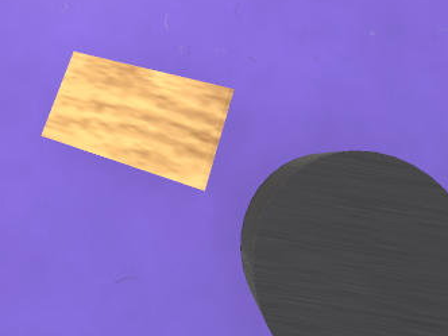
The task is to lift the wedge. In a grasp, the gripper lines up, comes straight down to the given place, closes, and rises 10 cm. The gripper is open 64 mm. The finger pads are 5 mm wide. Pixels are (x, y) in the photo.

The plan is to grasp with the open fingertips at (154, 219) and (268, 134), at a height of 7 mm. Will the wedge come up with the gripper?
No
